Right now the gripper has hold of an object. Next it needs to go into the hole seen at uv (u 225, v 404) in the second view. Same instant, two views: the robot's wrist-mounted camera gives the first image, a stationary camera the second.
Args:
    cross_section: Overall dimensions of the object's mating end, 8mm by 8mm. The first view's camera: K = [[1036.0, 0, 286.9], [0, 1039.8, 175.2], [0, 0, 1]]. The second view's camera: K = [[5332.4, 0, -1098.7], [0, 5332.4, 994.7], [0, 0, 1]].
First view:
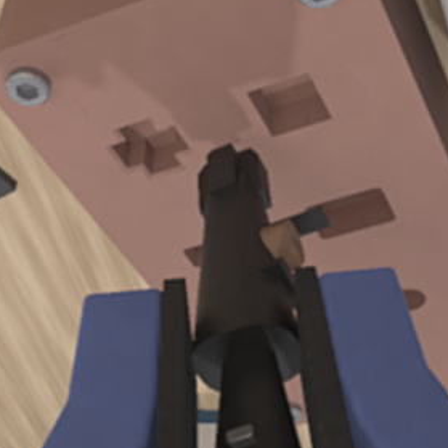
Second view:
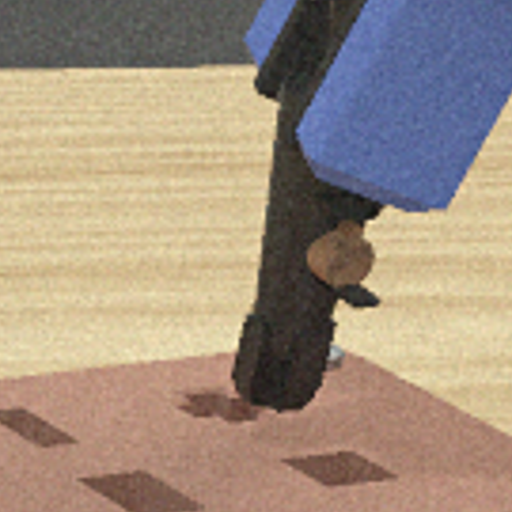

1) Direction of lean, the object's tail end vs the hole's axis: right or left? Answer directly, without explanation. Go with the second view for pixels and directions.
right
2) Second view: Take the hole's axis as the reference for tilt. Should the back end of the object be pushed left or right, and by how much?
Left, 5°
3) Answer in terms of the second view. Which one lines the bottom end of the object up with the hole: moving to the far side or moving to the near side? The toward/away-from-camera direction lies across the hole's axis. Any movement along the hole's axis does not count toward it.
far side
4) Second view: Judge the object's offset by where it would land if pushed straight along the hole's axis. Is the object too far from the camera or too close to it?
Too close to the camera, by 9.9 mm.
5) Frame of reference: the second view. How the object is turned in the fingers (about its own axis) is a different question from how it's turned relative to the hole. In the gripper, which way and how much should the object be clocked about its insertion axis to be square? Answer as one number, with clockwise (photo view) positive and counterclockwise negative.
20°
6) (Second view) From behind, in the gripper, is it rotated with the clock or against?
against
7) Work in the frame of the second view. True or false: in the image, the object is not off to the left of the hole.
True
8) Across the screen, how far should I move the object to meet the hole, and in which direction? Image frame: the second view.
4.3 mm to the left
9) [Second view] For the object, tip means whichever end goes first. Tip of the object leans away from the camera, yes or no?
Yes
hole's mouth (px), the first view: (150, 150)
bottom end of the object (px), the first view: (231, 162)
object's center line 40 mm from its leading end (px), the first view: (255, 440)
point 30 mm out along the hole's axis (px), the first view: (127, 347)
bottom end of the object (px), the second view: (272, 398)
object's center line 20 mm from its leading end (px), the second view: (318, 202)
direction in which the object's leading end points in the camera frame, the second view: [-0.09, 0.86, 0.51]
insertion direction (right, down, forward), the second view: [-0.01, 0.90, 0.43]
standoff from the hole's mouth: 4.3 mm
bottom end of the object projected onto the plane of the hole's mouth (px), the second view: (266, 441)
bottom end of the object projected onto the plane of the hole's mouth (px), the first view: (232, 138)
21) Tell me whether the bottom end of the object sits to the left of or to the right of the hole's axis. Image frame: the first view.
right
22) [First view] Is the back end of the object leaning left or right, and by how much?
Right, 4°
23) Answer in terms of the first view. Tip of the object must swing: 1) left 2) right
2
